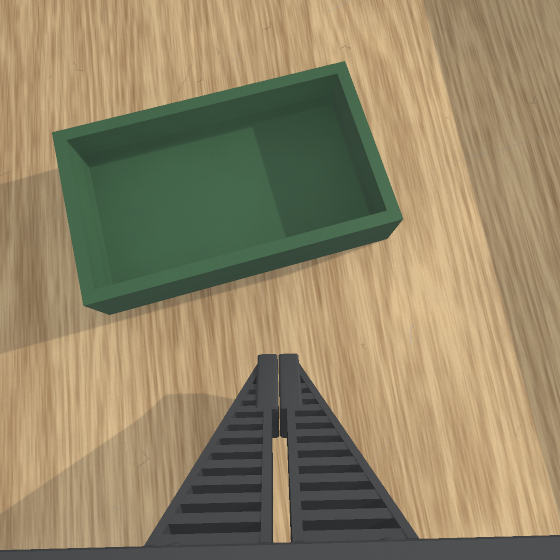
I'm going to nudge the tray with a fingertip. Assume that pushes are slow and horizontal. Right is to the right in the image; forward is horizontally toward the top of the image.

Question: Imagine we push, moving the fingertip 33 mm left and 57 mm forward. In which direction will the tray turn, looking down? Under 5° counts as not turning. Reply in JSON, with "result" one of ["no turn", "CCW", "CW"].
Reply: {"result": "CW"}
